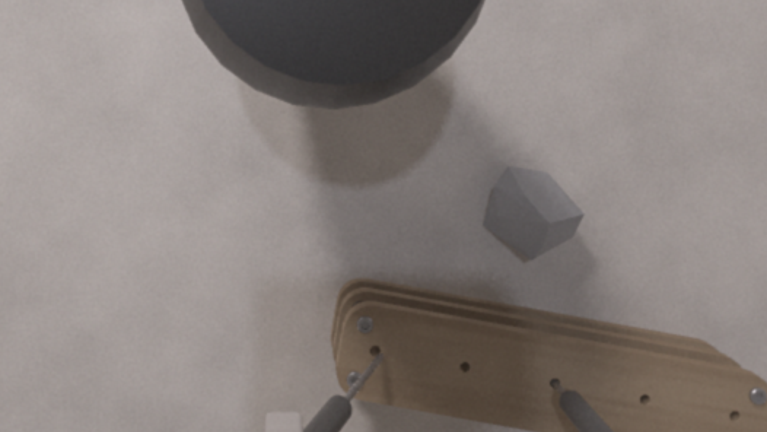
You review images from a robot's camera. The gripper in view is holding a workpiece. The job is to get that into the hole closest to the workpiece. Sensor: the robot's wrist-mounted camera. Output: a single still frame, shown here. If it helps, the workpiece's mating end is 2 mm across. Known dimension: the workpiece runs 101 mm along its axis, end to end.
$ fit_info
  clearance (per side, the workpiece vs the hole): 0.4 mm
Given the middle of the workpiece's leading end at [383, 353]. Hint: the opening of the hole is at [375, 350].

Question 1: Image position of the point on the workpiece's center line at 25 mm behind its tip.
[357, 386]
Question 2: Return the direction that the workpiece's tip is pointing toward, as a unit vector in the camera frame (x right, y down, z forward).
[0.37, -0.01, 0.93]
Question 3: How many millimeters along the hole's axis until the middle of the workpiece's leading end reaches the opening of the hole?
0.2 mm
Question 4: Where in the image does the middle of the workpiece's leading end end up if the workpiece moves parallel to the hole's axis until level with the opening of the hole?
[383, 353]
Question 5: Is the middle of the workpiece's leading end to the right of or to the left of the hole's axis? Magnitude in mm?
1.9 mm right
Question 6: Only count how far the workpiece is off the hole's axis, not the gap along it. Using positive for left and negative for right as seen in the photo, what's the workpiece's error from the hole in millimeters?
-1.9 mm
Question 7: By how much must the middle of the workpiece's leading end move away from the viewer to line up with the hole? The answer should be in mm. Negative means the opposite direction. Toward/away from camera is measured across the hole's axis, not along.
-1.4
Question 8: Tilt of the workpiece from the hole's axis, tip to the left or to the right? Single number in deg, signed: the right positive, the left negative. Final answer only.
+21
